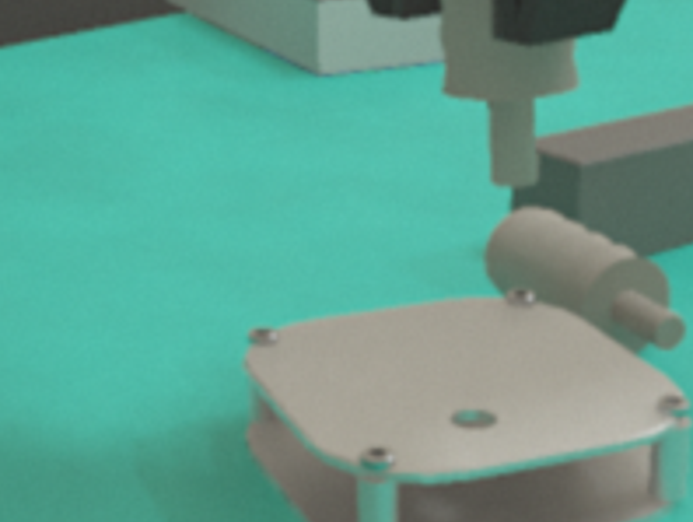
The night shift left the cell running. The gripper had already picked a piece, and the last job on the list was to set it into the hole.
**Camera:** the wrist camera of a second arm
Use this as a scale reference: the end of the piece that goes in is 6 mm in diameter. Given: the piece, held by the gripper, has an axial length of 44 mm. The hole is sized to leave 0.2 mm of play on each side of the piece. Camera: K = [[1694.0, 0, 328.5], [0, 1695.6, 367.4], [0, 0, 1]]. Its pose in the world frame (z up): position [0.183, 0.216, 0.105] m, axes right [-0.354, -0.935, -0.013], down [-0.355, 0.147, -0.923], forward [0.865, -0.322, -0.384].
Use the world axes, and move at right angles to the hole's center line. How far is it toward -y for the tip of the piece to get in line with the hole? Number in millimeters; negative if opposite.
-7.4

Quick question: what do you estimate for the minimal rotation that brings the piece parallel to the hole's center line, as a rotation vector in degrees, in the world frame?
[2, -4, 0]

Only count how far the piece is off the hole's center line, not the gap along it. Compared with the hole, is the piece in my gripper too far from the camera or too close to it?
It's too far from the camera.

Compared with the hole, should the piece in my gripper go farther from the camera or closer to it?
It should go closer to the camera.

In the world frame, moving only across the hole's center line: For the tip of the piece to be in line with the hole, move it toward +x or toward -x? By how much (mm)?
5.2 mm -x

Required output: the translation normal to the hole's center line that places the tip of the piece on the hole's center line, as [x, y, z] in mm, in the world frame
[-5.2, 7.4, 0.0]

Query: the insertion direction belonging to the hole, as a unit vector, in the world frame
[0.00, 0.00, -1.00]
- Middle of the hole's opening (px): (474, 419)
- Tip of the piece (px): (513, 182)
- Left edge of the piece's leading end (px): (490, 183)
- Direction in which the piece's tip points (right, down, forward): [0.07, 0.94, 0.34]
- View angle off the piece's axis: 76.2 degrees
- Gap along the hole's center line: 29.8 mm
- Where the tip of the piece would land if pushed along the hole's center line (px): (507, 396)
